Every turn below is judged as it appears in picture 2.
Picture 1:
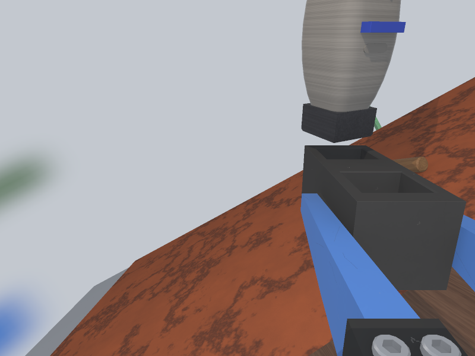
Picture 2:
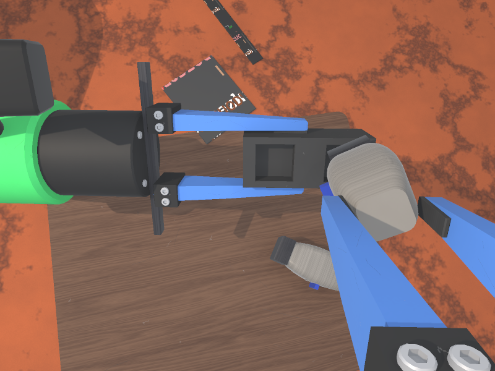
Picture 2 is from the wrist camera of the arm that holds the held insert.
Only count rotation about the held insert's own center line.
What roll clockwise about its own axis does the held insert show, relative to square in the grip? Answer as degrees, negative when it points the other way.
-27
